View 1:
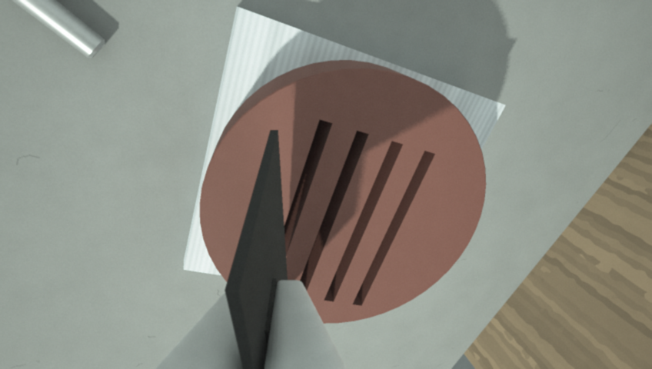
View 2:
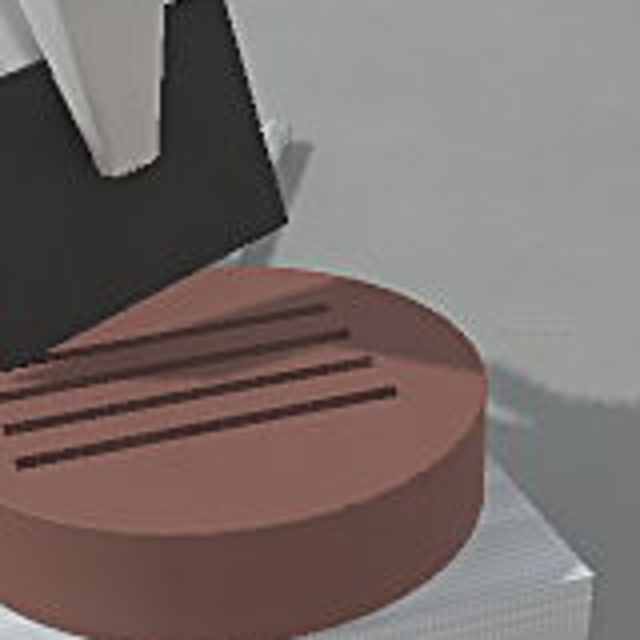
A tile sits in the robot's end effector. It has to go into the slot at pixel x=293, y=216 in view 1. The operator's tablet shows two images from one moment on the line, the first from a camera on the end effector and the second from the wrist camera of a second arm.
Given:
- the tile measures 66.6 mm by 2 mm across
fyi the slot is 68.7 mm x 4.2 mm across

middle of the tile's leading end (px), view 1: (280, 224)
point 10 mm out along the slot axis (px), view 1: (295, 232)
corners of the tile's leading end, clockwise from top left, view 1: (270, 132), (278, 132), (288, 289), (282, 289)
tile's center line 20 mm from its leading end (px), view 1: (273, 274)
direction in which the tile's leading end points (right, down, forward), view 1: [0.00, -0.58, 0.81]
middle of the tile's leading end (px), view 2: (150, 294)
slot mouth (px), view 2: (158, 337)
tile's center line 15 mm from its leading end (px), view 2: (127, 224)
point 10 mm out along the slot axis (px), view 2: (154, 289)
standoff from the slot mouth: 7 mm
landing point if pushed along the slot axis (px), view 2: (153, 327)
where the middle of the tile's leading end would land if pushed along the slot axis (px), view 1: (280, 213)
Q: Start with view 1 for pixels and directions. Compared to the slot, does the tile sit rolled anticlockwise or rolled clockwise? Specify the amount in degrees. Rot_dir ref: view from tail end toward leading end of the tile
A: 18 degrees anticlockwise
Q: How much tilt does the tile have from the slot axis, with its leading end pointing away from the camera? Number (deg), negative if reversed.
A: -9
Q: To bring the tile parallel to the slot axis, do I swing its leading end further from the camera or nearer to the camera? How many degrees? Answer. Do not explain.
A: 9 degrees further
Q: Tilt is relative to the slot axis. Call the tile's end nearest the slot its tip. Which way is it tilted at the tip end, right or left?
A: right
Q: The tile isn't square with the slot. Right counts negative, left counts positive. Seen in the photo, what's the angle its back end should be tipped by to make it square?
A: -9°
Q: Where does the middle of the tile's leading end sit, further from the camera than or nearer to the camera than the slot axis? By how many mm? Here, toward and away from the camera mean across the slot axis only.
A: 2 mm nearer
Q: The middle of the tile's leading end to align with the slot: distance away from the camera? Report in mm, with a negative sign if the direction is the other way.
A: 2
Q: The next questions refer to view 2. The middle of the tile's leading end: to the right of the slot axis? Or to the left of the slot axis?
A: left
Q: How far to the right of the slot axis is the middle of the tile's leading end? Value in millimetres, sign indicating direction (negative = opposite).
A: -1
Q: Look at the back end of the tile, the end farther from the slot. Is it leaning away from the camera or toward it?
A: Away
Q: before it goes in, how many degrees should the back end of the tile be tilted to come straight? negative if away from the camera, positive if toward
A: +2°
